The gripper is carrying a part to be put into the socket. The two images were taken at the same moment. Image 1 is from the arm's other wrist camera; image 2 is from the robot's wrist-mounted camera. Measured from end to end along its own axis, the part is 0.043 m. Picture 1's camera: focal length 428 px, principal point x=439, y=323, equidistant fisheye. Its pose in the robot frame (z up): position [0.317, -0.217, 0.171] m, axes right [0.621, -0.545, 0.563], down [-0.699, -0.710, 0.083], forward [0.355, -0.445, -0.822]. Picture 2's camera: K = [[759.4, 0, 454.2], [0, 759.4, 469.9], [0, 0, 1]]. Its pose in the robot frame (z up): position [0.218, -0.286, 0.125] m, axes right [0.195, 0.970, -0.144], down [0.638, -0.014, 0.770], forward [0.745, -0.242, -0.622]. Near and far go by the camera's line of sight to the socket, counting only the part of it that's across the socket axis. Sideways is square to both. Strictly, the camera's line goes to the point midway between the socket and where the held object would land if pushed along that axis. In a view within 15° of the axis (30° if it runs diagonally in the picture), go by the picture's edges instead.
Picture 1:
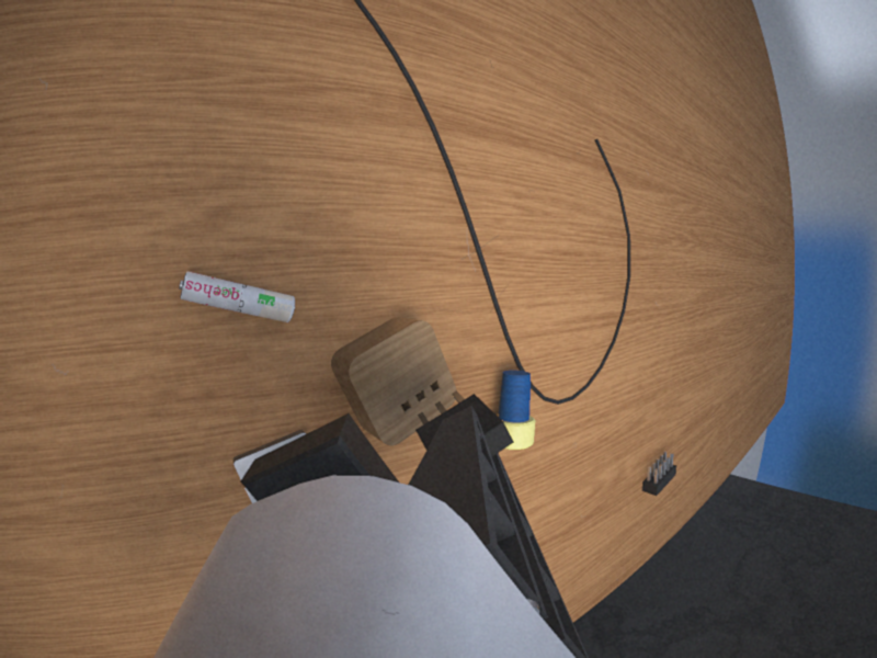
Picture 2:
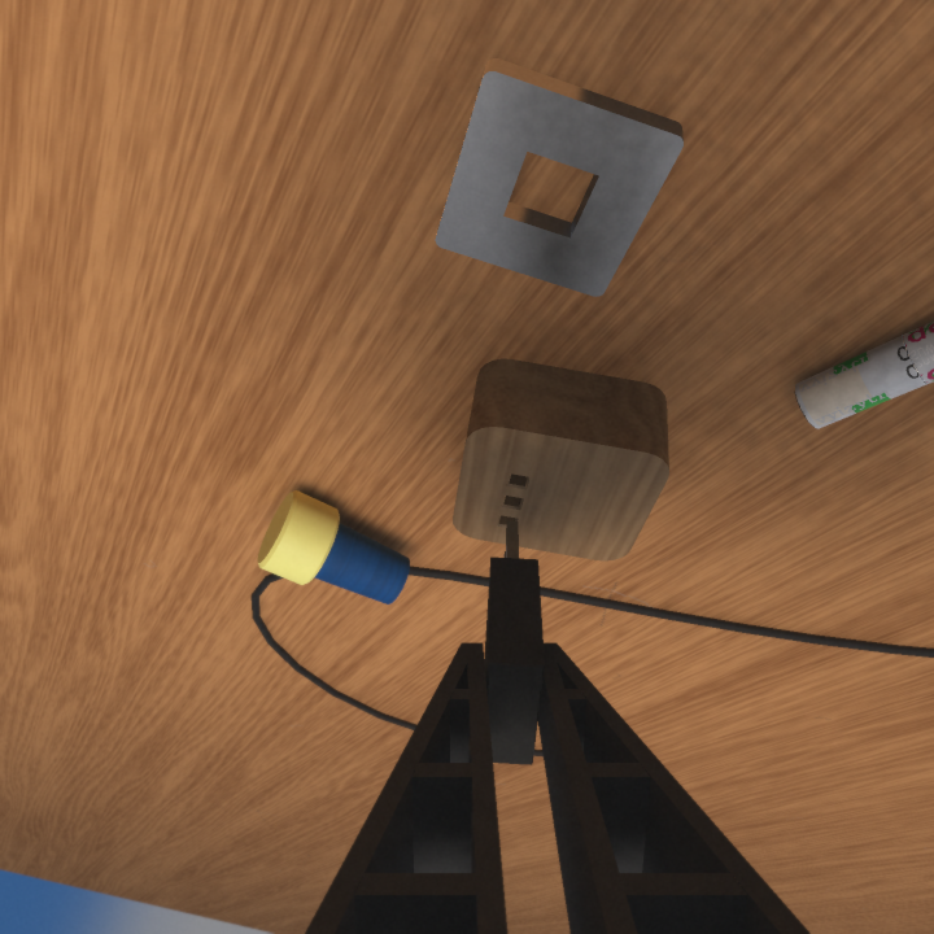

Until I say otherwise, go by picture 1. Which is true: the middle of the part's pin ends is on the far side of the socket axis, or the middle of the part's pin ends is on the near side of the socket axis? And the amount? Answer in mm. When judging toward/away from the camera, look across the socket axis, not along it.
1.2 mm to the near side
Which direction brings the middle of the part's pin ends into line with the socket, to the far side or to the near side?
Far side
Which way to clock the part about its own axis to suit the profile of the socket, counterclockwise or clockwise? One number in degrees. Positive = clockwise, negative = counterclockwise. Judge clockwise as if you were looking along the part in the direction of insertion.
+6
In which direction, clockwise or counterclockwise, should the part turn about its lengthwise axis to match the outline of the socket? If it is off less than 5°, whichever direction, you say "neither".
Clockwise
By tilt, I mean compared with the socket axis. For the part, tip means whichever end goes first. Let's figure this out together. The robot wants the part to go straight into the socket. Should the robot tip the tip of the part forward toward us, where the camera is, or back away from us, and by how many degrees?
Forward toward us, 14 degrees.
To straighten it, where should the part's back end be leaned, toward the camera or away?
It should be leaned away from the camera.
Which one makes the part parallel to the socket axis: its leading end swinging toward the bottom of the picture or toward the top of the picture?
Down
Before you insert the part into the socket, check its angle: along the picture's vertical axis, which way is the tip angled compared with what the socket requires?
Up
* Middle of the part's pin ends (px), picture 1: x=438, y=404
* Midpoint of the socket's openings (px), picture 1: x=421, y=396
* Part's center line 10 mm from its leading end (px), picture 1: x=445, y=414
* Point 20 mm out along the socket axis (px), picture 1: x=448, y=407
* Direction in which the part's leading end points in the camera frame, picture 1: [-0.27, -0.18, 0.95]
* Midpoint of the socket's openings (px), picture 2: x=512, y=502
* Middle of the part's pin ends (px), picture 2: x=509, y=555
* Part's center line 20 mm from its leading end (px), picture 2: x=510, y=620
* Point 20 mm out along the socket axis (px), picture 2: x=503, y=577
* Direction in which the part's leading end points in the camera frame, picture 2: [0.05, -0.54, 0.84]
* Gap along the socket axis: 15.0 mm
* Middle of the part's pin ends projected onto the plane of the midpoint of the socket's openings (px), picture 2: x=516, y=500
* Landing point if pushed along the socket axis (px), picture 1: x=418, y=396
